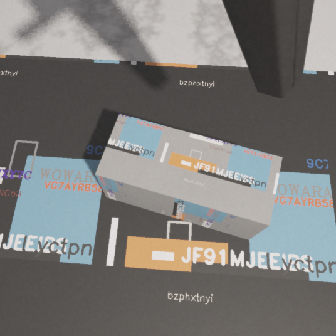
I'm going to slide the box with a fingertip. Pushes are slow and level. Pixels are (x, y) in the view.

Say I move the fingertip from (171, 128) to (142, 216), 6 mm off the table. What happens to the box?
It slides, and turns counterclockwise by about 50° (seen from above).
